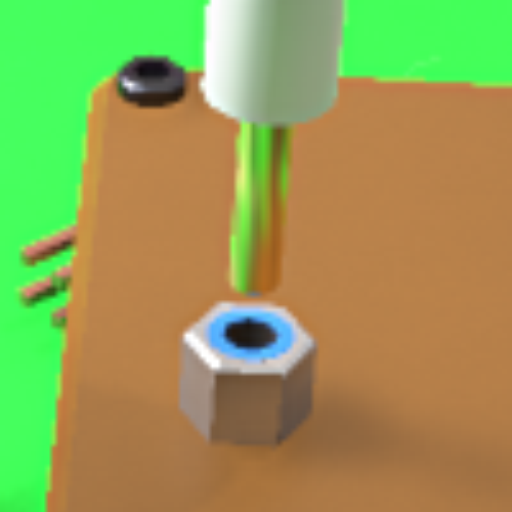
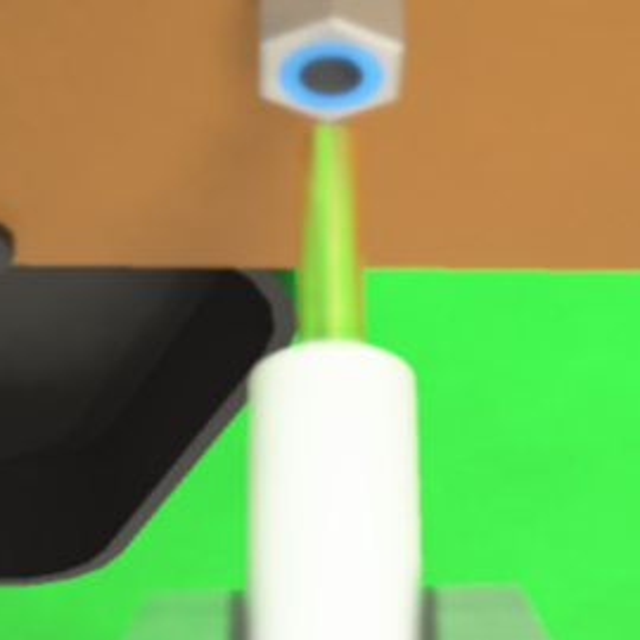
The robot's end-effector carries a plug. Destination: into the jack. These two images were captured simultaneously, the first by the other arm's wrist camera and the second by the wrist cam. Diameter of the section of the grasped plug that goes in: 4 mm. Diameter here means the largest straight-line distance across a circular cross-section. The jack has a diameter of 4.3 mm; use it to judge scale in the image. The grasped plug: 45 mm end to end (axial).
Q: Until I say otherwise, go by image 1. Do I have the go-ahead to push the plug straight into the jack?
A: Yes. It's lined up and straight, so guide it straight in.
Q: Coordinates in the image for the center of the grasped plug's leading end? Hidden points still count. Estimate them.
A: [253, 286]
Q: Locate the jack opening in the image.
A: [250, 334]
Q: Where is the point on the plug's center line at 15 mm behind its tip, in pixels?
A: [267, 123]
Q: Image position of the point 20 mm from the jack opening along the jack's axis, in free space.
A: [267, 119]
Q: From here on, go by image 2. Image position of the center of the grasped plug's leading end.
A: [329, 136]
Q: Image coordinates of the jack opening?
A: [330, 76]
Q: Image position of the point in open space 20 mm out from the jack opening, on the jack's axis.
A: [333, 345]
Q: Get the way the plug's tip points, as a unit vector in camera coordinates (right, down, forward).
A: [-0.01, -0.92, 0.40]
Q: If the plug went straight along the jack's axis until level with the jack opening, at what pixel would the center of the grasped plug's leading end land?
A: [329, 75]
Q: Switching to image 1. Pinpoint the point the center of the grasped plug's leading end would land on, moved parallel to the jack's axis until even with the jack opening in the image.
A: [250, 335]
